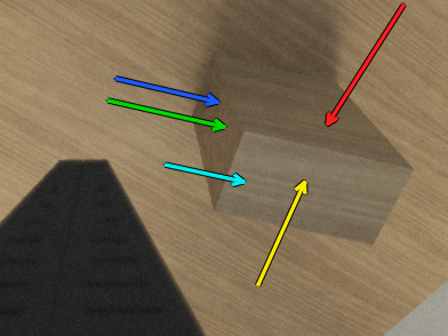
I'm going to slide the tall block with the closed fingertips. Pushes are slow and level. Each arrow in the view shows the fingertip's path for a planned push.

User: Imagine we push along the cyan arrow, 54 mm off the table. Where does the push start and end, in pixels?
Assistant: From (165, 164) to (243, 181)

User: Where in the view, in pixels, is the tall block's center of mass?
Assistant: (283, 138)

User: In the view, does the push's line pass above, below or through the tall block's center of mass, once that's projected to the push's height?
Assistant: Below it

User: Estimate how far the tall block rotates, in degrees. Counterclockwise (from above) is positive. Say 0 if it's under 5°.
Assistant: 20
